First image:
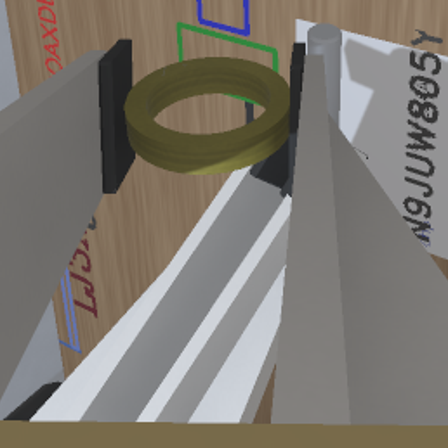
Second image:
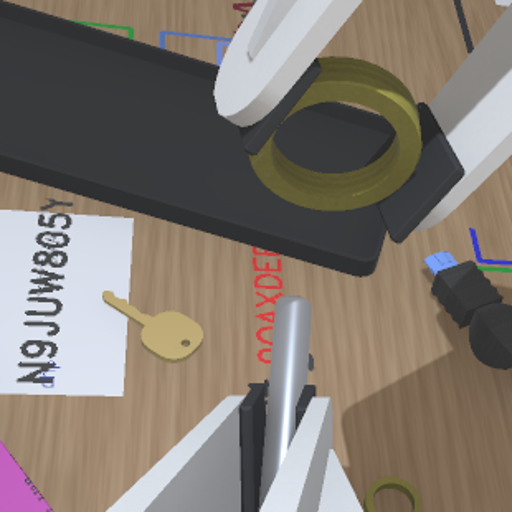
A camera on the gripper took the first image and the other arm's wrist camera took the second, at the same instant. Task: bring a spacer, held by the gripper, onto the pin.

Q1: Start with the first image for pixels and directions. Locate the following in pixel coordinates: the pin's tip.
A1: (324, 31)
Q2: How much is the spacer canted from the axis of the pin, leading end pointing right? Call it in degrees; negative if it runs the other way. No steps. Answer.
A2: 1
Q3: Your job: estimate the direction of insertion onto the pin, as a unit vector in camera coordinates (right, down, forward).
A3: [-0.02, 0.81, 0.59]
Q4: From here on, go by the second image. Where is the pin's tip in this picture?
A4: (293, 303)
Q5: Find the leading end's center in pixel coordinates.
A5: (335, 152)
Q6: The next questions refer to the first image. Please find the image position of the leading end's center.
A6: (210, 126)
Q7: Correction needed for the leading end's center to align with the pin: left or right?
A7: right
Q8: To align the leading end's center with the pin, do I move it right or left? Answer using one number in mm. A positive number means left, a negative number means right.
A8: -18.4
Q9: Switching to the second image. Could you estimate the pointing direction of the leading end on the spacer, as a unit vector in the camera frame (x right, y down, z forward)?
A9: [0.07, 0.86, -0.50]
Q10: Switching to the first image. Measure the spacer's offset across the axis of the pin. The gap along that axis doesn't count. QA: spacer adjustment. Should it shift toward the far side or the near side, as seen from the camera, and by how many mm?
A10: Far side, 28.4 mm
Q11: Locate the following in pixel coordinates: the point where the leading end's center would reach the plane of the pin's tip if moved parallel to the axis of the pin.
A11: (212, 143)
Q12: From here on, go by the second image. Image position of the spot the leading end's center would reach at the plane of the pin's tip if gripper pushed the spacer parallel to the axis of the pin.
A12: (334, 171)
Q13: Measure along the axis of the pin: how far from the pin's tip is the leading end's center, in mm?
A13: 3.3 mm
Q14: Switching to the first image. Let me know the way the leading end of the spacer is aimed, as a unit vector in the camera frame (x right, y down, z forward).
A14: [0.00, 0.86, 0.50]
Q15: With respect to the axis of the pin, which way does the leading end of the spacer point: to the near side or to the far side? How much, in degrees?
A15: near side, 6 degrees
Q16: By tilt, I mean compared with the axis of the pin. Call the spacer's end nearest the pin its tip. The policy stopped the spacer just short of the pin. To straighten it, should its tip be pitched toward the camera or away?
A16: Its tip should be pitched away from the camera.
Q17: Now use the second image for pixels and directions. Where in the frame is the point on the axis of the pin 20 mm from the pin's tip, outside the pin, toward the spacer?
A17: (300, 208)
